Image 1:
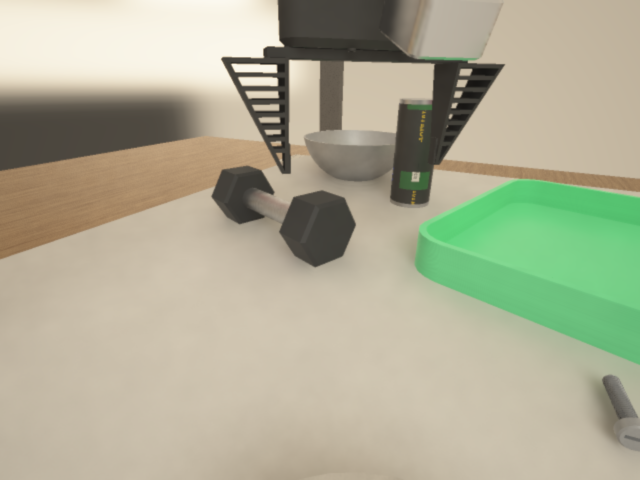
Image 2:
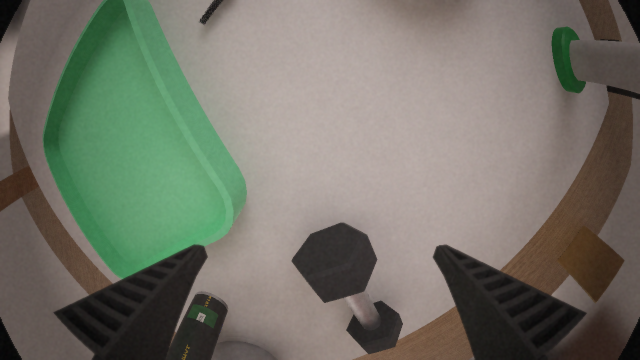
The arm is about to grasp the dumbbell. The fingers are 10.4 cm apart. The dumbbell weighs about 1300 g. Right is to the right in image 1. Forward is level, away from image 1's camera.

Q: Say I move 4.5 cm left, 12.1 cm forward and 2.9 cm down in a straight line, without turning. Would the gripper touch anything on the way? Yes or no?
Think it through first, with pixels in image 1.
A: Path of the gripper's tip: (363, 168) to (305, 168)
Height above the table: 9.9 cm to 7.1 cm
Nothing is in the way.
Answer: No
